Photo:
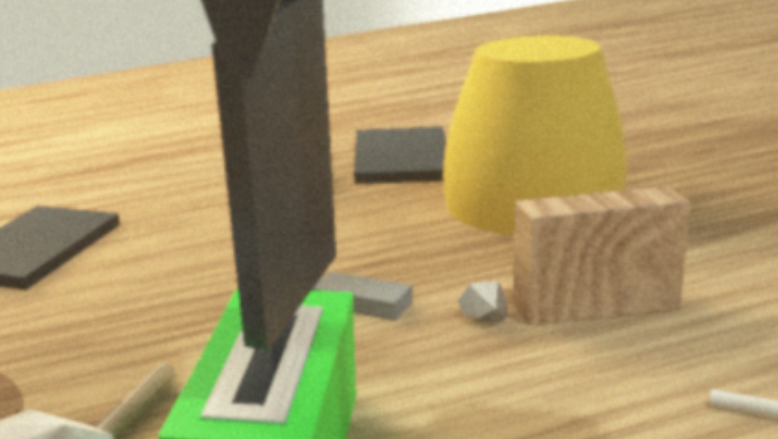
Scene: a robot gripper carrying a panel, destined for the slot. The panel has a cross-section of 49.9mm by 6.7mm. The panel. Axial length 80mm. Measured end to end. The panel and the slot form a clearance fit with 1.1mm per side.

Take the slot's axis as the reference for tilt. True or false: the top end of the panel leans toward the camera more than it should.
True

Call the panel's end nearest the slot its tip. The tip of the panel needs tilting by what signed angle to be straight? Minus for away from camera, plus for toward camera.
+6.7°

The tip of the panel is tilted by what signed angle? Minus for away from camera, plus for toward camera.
-6.7°

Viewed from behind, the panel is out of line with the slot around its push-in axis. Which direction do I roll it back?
Counterclockwise

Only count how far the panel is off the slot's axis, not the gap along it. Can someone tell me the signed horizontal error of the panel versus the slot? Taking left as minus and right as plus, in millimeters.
+8 mm

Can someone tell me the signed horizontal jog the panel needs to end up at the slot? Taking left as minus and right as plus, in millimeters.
-8 mm

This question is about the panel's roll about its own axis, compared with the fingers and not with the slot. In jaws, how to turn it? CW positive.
-12.7°
